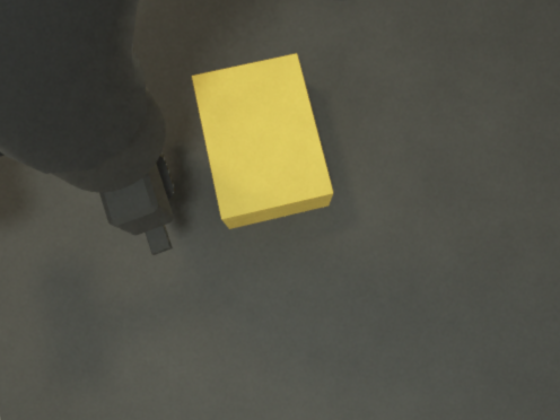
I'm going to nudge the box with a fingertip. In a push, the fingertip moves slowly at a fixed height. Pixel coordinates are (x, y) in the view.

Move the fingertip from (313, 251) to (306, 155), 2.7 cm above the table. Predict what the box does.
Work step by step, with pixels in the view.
In the view, it goes mostly up.
The center of mass is at (262, 142).
The push's line passes right of the center of mass.
Pushing up, right of the center of mass, turns it counterclockwise.
Answer: It slides, and turns counterclockwise by about 25° (seen from above).
